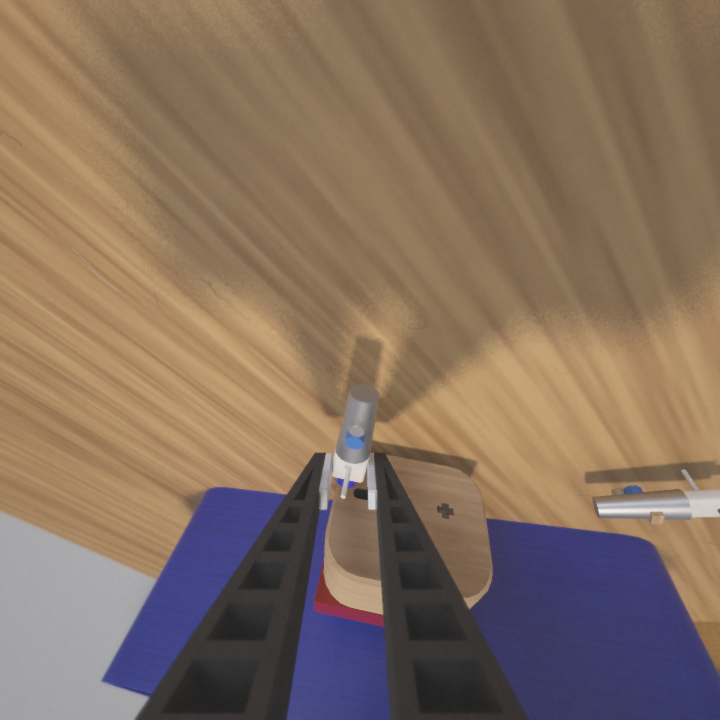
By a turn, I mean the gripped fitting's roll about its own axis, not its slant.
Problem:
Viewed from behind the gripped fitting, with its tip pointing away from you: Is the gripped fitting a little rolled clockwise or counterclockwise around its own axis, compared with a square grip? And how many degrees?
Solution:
9° clockwise
